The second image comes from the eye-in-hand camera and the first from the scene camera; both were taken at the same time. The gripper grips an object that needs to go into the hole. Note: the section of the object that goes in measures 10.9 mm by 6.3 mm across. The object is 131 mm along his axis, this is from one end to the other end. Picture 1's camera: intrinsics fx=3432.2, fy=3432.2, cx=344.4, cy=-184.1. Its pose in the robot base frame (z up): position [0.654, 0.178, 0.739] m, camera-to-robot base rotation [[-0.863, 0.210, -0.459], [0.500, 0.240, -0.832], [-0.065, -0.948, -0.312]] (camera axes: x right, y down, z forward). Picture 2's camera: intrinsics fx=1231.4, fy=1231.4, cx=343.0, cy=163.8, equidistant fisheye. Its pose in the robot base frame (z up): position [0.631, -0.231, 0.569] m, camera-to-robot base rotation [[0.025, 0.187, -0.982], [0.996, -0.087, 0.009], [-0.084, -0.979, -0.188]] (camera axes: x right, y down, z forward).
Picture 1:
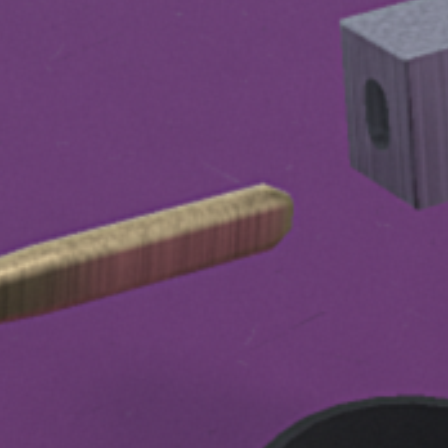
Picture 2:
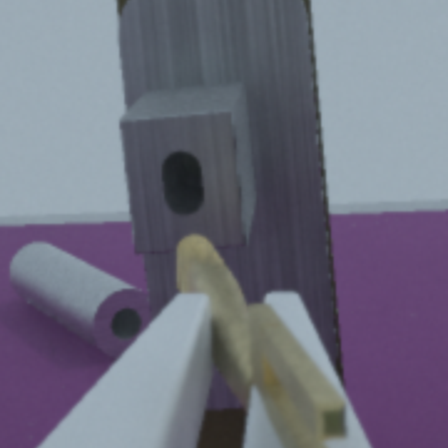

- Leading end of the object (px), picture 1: (285, 212)
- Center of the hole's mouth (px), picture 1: (377, 114)
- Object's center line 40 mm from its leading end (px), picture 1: (75, 270)
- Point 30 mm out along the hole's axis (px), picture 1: (209, 163)
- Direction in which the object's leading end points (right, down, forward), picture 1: [0.76, -0.14, 0.63]
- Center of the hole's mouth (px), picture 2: (182, 183)
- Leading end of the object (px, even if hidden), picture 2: (193, 264)
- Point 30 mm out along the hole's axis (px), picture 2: (163, 221)
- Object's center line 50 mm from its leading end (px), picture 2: (220, 317)
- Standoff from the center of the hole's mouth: 19 mm
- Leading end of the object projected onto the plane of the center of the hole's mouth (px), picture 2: (203, 236)
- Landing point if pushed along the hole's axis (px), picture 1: (389, 180)
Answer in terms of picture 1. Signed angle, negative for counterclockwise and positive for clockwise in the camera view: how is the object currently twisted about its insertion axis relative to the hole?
4°
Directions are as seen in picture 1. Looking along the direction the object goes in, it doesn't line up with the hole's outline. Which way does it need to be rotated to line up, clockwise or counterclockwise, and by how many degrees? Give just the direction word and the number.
counterclockwise 4
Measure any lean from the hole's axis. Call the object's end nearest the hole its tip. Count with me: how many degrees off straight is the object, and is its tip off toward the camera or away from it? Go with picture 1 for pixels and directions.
12 degrees, away from the camera.
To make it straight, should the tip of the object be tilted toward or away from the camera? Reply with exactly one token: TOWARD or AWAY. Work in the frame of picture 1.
TOWARD
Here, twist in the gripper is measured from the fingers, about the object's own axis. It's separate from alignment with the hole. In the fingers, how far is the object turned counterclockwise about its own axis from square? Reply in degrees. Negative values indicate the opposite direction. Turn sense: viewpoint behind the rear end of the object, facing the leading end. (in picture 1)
1
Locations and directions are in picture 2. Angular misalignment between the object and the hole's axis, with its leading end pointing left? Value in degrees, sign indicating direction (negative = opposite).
9
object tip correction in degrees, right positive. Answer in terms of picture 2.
9
